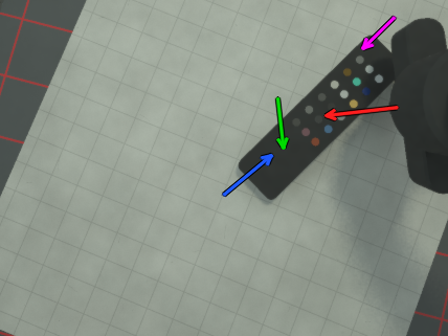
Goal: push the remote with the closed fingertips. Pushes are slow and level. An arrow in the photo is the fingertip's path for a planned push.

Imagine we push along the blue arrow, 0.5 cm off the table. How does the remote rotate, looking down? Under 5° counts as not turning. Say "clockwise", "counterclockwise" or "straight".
straight
